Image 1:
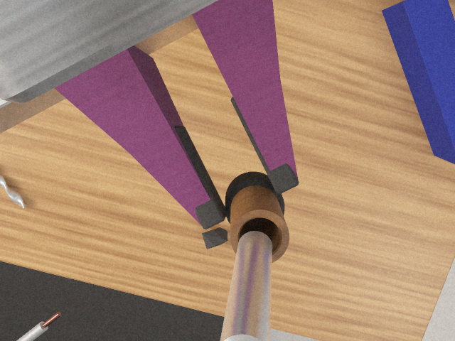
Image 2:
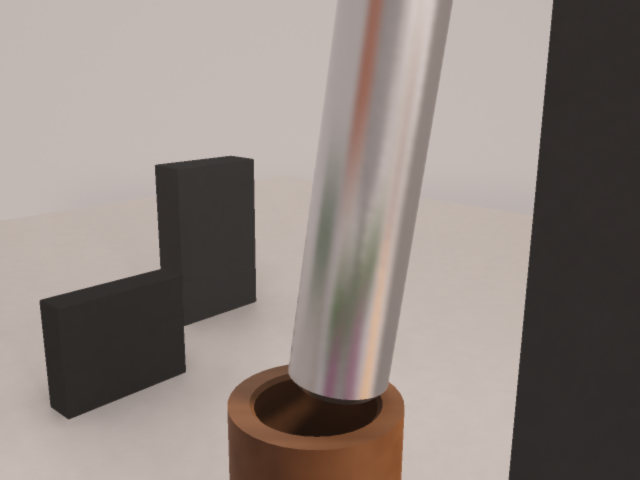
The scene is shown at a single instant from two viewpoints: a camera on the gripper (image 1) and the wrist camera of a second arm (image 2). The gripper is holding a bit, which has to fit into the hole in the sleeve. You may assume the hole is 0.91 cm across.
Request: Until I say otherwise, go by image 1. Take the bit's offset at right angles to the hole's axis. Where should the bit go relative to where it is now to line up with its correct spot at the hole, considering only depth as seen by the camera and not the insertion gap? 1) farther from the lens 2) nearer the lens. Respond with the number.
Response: 2
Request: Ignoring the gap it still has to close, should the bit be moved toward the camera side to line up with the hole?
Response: Yes
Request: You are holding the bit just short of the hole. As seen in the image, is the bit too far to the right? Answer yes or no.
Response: No
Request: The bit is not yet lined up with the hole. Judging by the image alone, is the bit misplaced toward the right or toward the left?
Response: Toward the left
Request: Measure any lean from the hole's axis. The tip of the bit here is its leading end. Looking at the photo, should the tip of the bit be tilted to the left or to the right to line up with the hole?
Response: To the left.
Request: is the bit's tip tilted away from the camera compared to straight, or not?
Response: no
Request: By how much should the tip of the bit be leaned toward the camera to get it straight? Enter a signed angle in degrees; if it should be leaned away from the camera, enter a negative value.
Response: -3.8°
